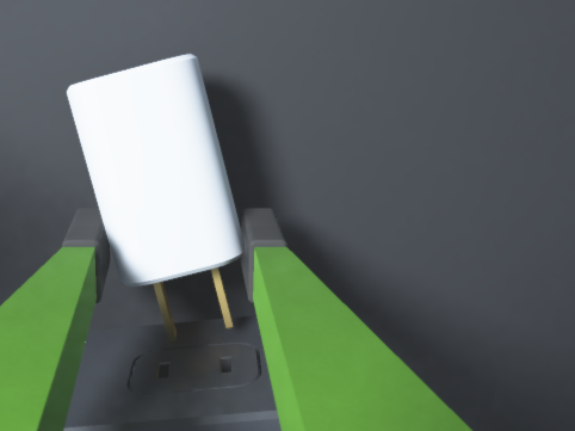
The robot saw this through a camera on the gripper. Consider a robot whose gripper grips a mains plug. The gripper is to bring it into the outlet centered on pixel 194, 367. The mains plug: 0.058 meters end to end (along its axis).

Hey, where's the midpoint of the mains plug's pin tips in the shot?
[201, 331]

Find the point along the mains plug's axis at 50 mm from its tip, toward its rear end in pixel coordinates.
[141, 108]

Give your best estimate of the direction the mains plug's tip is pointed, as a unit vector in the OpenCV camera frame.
[0.25, 0.95, 0.16]

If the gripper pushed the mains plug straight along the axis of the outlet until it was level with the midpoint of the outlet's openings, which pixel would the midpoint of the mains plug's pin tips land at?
[201, 336]

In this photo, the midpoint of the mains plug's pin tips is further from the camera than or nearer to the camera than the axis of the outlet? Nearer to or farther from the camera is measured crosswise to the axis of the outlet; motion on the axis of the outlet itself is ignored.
further

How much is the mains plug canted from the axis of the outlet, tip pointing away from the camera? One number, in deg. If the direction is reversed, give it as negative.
-4

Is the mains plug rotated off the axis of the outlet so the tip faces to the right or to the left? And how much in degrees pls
right, 8°

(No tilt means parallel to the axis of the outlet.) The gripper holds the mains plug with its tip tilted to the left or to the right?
The tip is tilted to the right.

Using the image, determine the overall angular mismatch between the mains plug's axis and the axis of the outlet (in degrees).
9°
